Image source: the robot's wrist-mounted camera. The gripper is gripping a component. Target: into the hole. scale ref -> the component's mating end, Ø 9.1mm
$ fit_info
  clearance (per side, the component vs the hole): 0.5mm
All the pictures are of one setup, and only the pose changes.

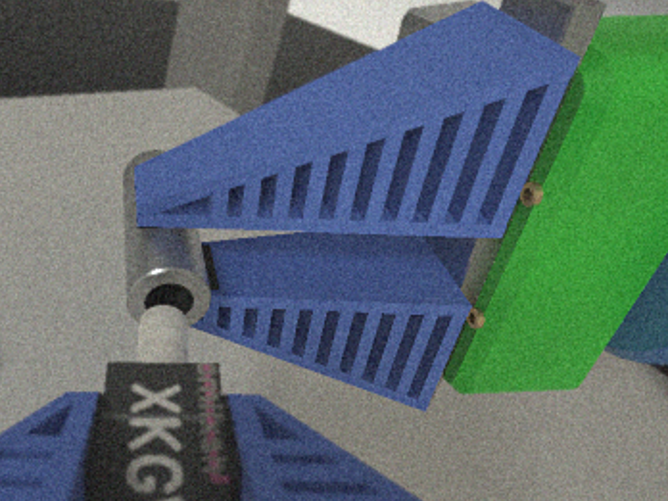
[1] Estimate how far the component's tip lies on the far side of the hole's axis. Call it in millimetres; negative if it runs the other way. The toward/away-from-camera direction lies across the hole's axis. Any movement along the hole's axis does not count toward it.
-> -2.5

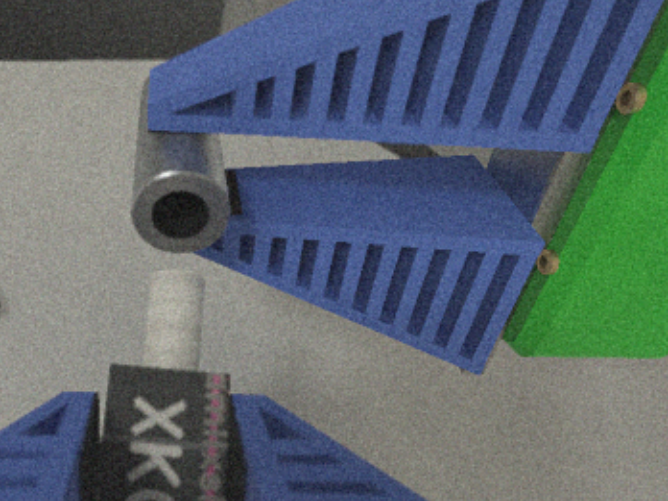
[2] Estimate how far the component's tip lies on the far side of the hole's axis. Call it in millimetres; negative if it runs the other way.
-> 6.9

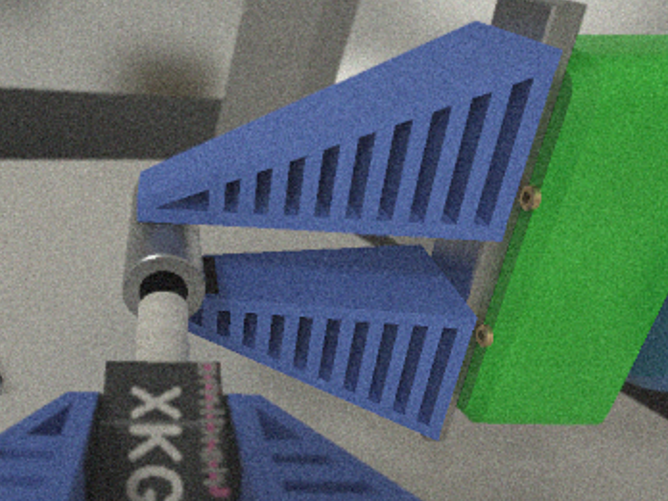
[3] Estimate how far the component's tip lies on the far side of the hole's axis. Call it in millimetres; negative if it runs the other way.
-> -4.2

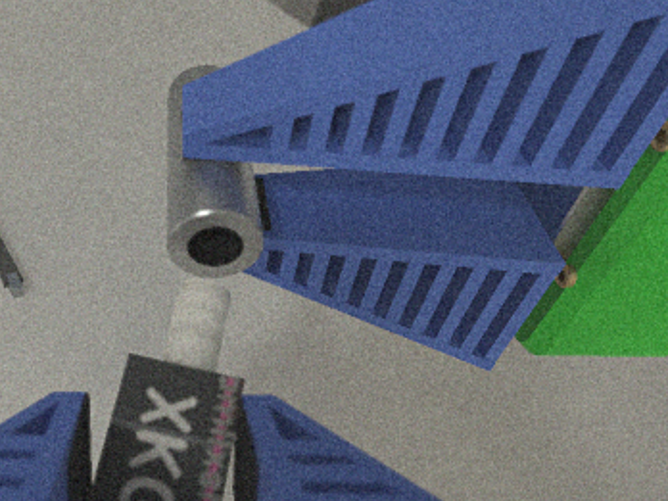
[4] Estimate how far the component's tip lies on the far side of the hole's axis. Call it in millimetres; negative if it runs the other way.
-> 3.5

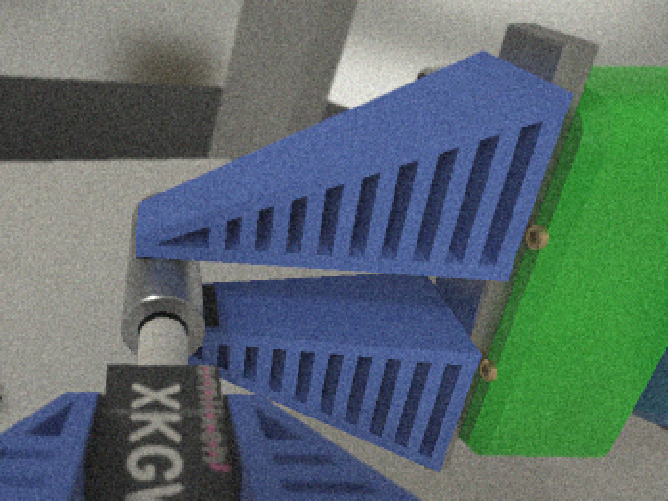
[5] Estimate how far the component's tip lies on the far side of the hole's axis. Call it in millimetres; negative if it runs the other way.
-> -2.6
